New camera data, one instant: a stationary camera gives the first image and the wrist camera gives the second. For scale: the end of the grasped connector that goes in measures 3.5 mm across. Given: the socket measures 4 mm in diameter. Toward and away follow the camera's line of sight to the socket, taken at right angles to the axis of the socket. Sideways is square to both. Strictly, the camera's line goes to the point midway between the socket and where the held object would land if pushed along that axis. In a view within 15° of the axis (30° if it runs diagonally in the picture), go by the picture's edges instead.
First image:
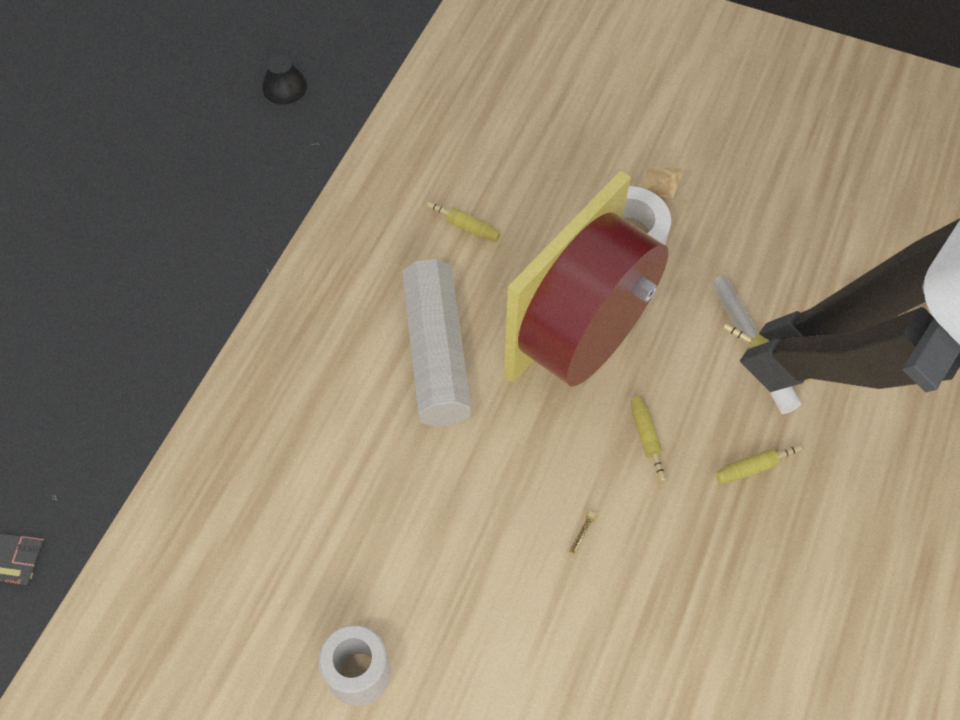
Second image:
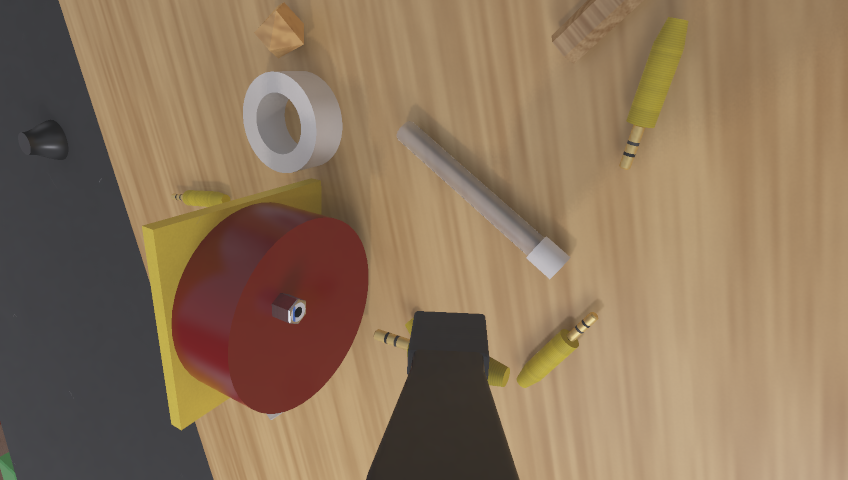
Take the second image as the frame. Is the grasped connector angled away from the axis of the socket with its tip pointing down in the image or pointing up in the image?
Down
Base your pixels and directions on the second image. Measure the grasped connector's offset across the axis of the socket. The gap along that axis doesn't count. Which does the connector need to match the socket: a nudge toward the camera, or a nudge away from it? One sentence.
It needs a nudge away from the camera.
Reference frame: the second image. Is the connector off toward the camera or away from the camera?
toward the camera
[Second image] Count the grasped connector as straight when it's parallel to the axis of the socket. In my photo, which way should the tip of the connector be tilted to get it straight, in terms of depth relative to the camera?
Toward the camera
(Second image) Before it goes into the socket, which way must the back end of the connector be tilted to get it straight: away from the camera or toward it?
The back end must be tilted 2° away from the camera.
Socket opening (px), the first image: [651, 293]
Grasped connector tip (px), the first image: [724, 325]
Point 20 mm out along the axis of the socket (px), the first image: [688, 318]
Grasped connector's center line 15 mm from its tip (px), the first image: [753, 342]
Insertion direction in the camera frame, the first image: [-0.77, -0.56, 0.32]
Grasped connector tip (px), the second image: [375, 334]
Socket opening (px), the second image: [298, 312]
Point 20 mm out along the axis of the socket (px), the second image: [343, 330]
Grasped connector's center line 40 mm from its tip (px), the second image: [494, 373]
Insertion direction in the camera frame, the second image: [-0.86, -0.24, 0.45]
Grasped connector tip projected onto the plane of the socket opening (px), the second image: [292, 301]
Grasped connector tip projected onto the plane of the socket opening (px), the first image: [659, 282]
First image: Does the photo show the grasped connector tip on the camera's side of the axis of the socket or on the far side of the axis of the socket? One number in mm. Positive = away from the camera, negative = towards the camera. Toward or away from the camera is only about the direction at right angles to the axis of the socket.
0.5
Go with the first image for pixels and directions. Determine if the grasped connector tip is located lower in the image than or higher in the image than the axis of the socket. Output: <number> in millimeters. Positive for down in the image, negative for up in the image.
-6.0
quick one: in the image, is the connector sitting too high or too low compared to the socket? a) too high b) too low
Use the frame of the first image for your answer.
a
